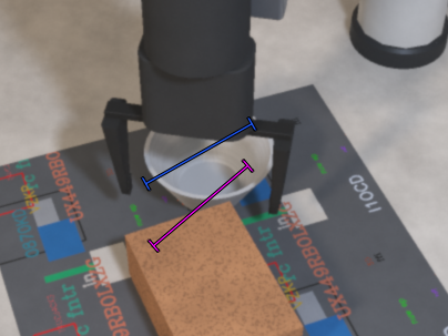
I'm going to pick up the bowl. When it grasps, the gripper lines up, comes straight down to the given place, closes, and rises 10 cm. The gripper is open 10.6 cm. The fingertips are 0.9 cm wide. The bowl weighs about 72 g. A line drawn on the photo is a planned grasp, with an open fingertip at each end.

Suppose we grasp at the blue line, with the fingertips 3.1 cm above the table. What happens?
It's held firmly, and lifts cleanly.
